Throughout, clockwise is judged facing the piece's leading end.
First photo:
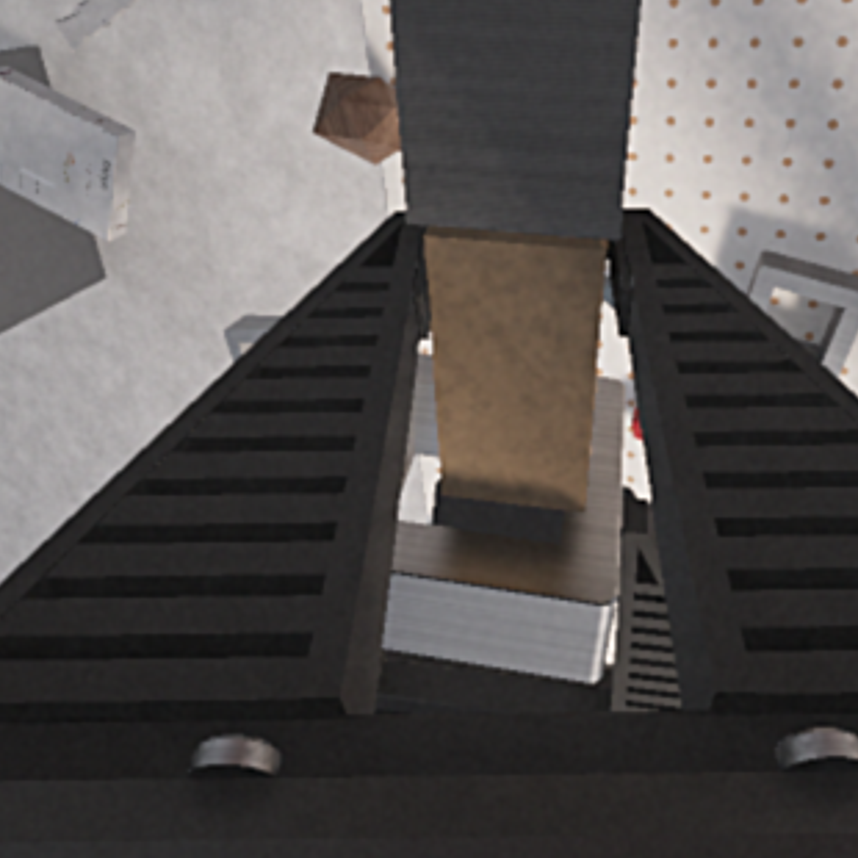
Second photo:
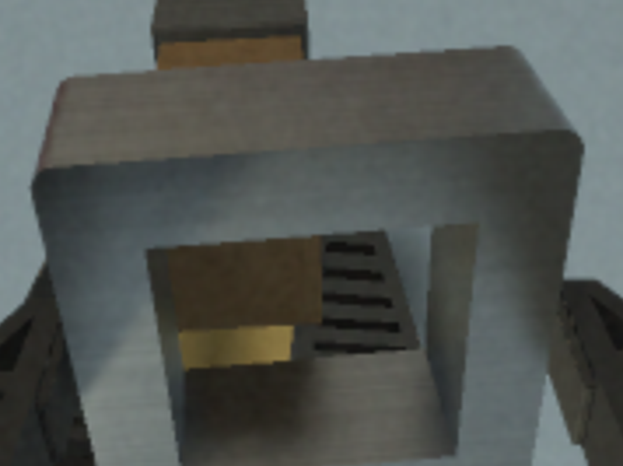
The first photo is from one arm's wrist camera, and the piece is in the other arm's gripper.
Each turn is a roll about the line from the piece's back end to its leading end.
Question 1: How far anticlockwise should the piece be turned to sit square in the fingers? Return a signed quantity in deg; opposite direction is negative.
0
